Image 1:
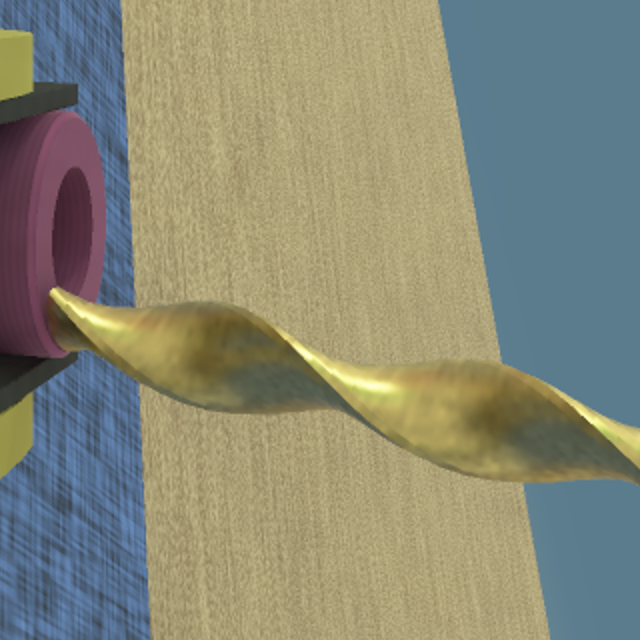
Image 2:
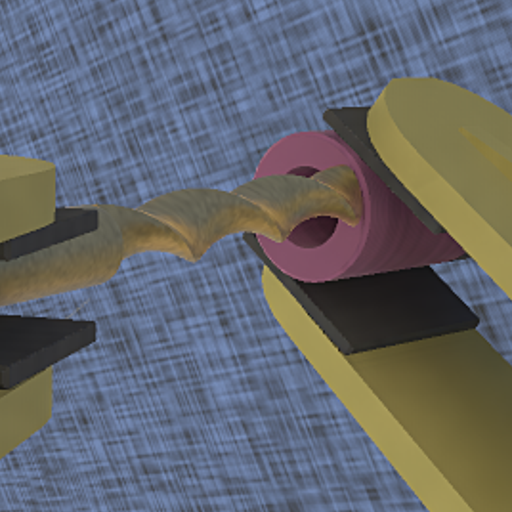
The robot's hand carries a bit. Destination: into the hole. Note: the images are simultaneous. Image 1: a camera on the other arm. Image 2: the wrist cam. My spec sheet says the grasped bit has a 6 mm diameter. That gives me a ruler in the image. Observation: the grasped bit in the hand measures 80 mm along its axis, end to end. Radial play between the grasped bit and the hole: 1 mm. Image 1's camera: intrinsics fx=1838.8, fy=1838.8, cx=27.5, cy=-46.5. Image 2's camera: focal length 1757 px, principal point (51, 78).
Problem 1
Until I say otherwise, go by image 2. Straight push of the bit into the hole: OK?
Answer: Not yet. Swing the bit's tail end 2 degrees toward the top of the picture and 11 degrees further from the camera, pivoting on its leading end. Move the bit 0.7 mm toward the bottom of the picture and 5.5 mm further from the camera. Then slide it straight in.
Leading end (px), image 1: (63, 319)
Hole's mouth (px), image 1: (73, 233)
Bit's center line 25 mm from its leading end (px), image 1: (491, 421)
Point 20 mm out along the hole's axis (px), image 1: (412, 251)
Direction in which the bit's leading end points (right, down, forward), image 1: [-0.87, -0.12, 0.47]
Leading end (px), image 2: (348, 195)
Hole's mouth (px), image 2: (306, 207)
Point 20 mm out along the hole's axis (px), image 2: (166, 222)
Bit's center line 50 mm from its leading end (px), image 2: (45, 253)
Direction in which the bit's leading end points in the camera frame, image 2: [0.57, -0.03, 0.82]
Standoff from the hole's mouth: 0.4 mm
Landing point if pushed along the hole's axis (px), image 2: (351, 194)
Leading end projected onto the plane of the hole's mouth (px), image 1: (56, 319)
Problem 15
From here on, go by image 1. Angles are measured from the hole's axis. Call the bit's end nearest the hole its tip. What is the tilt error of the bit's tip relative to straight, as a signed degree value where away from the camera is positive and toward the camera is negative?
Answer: +8°
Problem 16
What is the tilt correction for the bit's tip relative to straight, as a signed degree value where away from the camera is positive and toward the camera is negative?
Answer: -8°
